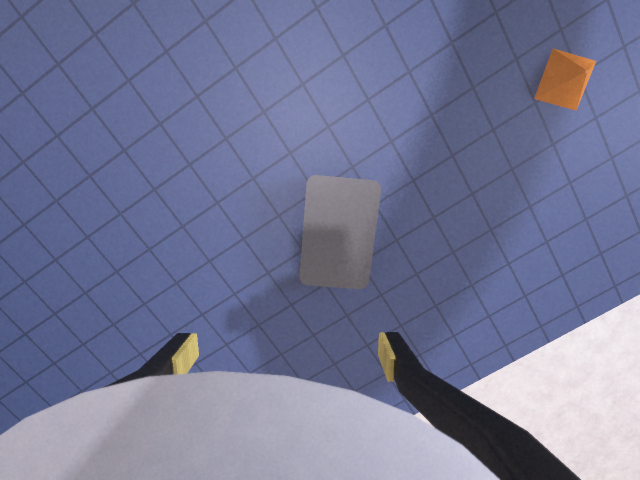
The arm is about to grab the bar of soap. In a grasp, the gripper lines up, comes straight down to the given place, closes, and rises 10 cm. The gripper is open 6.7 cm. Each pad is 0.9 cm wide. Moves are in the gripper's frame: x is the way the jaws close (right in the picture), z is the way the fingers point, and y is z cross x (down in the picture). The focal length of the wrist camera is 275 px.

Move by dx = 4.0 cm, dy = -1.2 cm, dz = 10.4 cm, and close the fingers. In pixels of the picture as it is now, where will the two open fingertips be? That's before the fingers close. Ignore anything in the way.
(310, 246) and (401, 246)

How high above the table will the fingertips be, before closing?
1.2 cm

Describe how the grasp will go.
A finger hits the bar of soap on the way in.

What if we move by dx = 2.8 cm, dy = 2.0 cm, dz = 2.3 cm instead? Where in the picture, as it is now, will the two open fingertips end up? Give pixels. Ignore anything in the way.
(282, 353) and (424, 352)

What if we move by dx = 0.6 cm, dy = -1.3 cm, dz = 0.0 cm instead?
(211, 311) and (395, 311)
